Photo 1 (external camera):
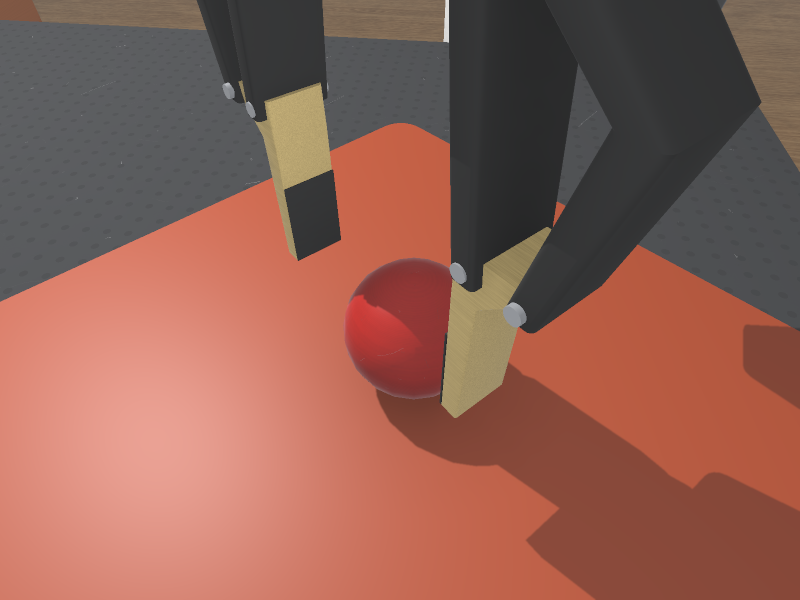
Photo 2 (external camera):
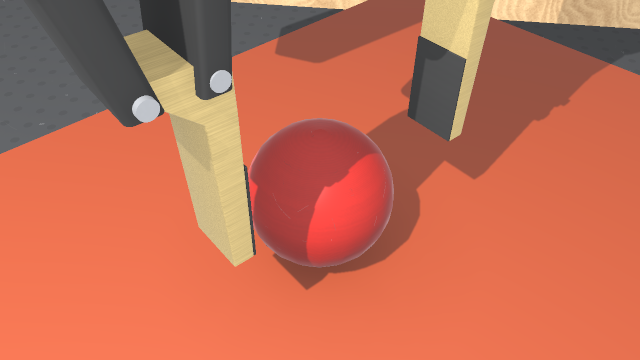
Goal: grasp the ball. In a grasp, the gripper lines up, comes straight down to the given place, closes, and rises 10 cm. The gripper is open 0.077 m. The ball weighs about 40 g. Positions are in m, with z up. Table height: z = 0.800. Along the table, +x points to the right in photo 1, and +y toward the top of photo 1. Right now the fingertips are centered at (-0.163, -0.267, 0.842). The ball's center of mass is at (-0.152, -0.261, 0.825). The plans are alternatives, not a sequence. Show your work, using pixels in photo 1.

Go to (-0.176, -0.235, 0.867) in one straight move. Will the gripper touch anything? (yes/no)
Path of the gripper's tip: (383, 310) to (343, 190)
Height above the table: 0.042 m to 0.067 m
Nothing is in the way.
Answer: no

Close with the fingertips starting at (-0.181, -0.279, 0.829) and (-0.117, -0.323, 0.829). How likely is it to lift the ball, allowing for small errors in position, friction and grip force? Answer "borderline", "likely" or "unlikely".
Open fingertips: (329, 360) and (544, 486)
Their height above the table: 0.029 m
Way in: clear.
The fingers overlap it by 0.008 m from their tips.
They only catch its edge, so the first finger pushes it aside.
Answer: unlikely
